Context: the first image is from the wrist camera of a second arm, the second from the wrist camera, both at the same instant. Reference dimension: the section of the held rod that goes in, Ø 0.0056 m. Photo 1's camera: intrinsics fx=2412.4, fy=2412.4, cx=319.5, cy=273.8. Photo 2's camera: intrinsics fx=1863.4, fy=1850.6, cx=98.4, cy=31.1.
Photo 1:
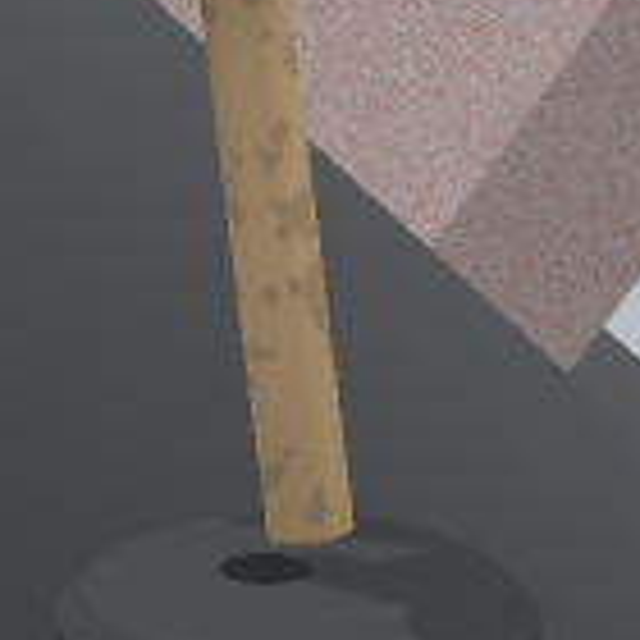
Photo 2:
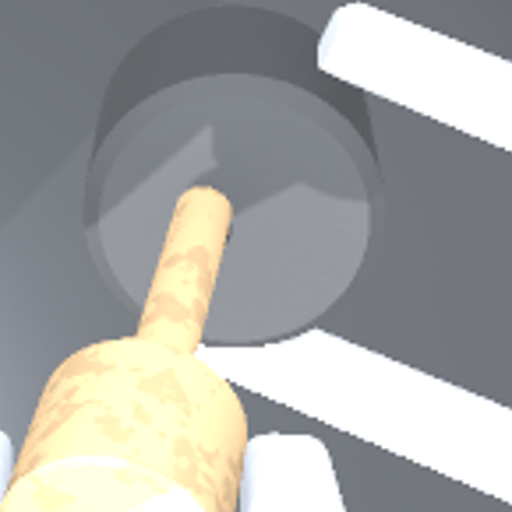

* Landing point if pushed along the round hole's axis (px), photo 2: [204, 202]
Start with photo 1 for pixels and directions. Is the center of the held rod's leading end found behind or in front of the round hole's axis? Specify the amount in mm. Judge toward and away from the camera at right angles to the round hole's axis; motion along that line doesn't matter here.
Behind, 0.9 mm
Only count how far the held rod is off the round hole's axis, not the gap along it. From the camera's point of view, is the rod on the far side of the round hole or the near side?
The far side
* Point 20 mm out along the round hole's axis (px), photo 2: [197, 320]
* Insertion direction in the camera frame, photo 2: [0.07, -0.32, 0.95]
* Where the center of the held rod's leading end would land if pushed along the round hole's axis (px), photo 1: [311, 564]
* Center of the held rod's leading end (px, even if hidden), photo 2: [204, 209]
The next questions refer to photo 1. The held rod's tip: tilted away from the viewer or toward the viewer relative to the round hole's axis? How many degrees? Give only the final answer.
Toward, 4°
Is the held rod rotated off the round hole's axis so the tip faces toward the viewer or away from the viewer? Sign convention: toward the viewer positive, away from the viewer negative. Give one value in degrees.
4
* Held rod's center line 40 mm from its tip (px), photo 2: [136, 448]
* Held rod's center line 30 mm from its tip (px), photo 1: [254, 76]
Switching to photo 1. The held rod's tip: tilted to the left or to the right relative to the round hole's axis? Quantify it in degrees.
Right, 8°
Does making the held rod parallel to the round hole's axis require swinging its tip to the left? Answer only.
Yes
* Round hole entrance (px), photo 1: [265, 568]
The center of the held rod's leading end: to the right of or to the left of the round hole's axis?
Right
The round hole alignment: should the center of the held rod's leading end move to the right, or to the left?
Left
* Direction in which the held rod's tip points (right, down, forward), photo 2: [0.19, -0.40, 0.90]
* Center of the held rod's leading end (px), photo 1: [311, 537]
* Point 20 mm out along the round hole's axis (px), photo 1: [268, 265]
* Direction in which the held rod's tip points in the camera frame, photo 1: [0.12, 0.98, 0.15]
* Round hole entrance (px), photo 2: [201, 229]
